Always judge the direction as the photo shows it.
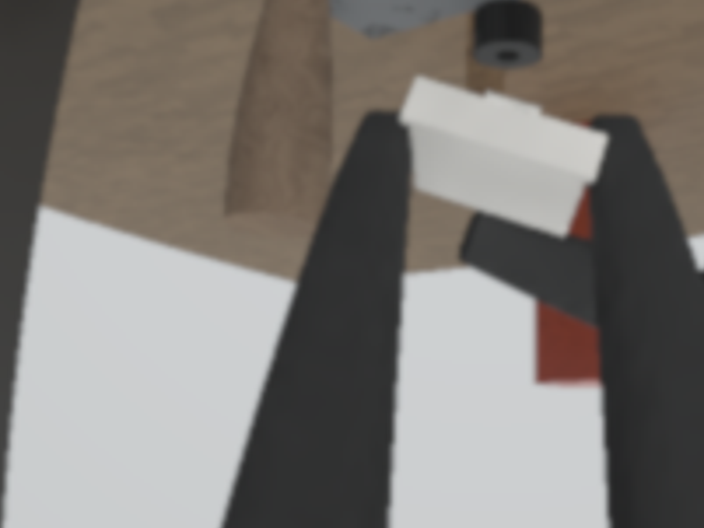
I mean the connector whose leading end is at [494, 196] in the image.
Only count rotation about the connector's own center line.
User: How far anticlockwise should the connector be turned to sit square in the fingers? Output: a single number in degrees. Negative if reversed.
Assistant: 17.5
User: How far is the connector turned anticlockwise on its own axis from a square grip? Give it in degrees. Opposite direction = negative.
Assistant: -17.5
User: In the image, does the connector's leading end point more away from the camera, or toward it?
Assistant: away
